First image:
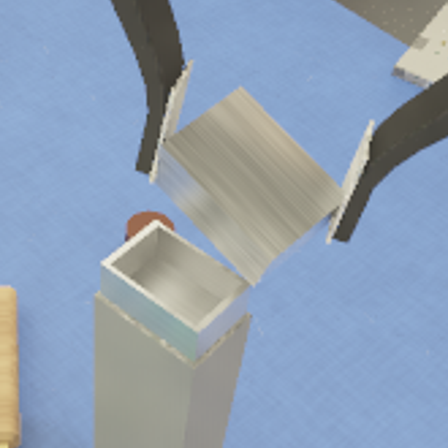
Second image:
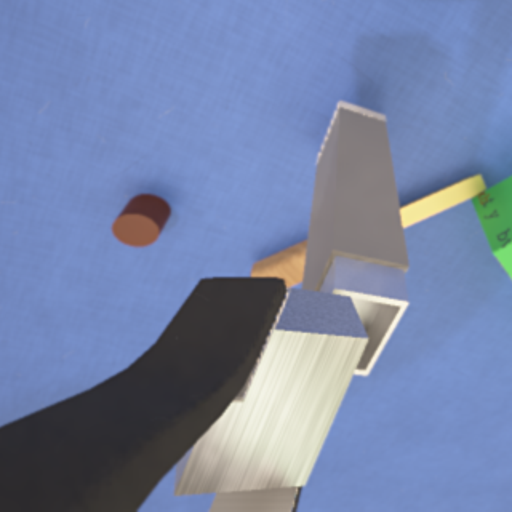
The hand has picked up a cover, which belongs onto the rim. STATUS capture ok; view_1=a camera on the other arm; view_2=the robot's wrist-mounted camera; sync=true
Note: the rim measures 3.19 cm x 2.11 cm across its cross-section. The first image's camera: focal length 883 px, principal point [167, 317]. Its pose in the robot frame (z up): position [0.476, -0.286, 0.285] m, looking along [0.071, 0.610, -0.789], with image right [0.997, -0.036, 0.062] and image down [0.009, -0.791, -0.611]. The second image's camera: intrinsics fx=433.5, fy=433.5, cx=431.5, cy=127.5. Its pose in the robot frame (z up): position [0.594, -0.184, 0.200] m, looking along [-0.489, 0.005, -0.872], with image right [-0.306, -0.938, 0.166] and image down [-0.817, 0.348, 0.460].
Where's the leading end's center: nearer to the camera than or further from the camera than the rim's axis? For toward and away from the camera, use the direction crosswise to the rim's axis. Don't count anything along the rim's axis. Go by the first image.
further
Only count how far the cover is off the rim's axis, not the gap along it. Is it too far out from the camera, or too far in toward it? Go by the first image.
Too far out from the camera, 17 mm.
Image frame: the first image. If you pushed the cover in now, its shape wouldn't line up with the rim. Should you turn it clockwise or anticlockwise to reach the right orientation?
Turn it anticlockwise.
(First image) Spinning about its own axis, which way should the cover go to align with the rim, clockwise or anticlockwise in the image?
It should go anticlockwise.
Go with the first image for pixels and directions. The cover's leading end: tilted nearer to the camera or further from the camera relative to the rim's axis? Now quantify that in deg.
17 deg further
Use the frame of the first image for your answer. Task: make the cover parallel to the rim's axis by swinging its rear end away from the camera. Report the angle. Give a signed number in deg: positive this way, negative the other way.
17
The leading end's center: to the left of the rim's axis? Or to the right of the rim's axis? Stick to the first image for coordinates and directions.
right
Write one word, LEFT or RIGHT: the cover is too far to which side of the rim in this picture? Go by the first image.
RIGHT
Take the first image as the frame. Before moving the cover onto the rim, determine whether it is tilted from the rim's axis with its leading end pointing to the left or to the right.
left
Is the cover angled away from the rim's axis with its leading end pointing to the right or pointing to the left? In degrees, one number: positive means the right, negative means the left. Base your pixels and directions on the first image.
-9
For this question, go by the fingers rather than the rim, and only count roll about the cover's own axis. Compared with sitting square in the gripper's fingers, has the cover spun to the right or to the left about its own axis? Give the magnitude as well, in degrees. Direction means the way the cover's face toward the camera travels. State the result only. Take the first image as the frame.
28 deg left
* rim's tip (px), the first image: [176, 273]
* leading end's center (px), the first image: [239, 202]
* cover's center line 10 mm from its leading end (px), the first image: [249, 183]
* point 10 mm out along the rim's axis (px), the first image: [178, 246]
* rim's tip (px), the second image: [352, 335]
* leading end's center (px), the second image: [269, 357]
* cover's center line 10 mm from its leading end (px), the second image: [273, 389]
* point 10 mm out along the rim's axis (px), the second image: [352, 369]
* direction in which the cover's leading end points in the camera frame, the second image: [-0.41, -0.25, 0.88]
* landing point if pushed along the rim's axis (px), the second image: [276, 319]
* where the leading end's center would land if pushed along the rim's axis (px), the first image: [233, 231]
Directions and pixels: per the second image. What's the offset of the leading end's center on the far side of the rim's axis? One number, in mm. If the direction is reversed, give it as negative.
-7
